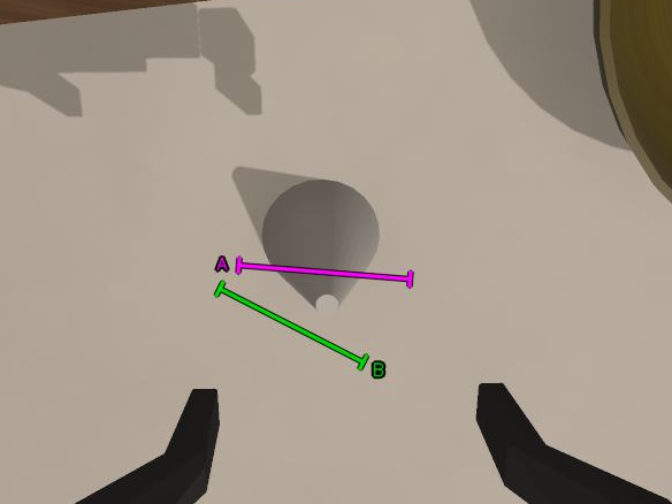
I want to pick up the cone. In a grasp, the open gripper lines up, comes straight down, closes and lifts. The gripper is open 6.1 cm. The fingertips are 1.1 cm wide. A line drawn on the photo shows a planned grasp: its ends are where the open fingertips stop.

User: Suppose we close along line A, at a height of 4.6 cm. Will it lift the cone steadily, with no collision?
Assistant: Yes
